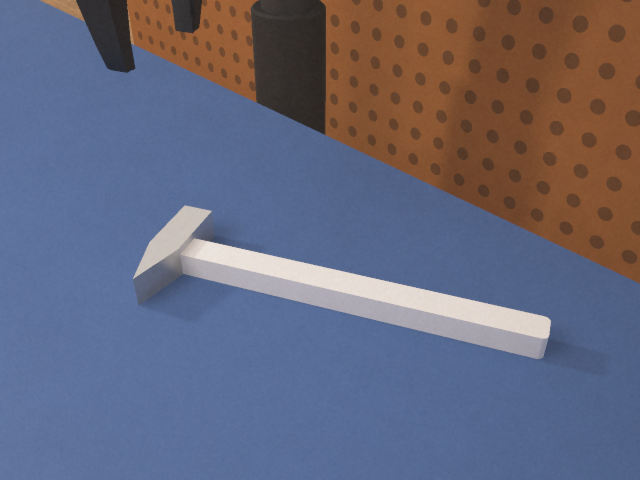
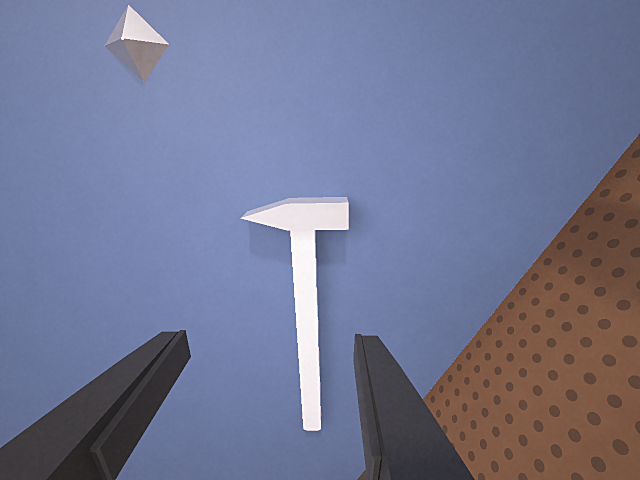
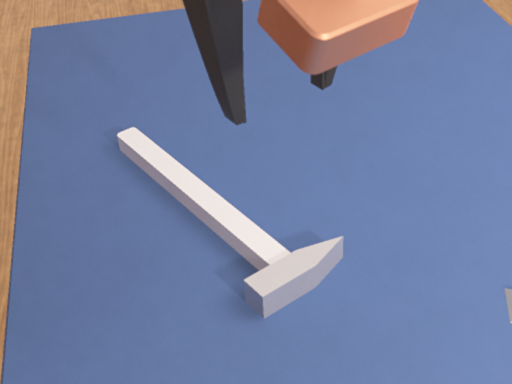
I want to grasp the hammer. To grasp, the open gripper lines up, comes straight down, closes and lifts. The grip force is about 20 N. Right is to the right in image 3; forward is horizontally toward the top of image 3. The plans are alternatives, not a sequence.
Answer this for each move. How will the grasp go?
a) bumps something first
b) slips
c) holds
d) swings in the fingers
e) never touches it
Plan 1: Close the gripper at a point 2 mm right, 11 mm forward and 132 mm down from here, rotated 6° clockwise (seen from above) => c
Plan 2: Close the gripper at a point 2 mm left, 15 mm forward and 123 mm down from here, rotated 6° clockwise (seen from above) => e
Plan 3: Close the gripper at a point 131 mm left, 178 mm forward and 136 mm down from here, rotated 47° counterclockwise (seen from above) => b
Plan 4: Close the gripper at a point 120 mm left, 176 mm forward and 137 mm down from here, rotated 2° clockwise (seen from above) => d
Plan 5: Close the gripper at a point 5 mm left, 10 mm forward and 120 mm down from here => e
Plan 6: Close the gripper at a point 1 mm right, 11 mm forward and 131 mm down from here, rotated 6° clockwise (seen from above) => c
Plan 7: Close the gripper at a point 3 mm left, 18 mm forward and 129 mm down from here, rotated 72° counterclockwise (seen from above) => a
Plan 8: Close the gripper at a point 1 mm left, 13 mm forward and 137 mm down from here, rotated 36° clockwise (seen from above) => a
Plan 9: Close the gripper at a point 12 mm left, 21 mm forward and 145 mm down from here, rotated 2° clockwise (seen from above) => a
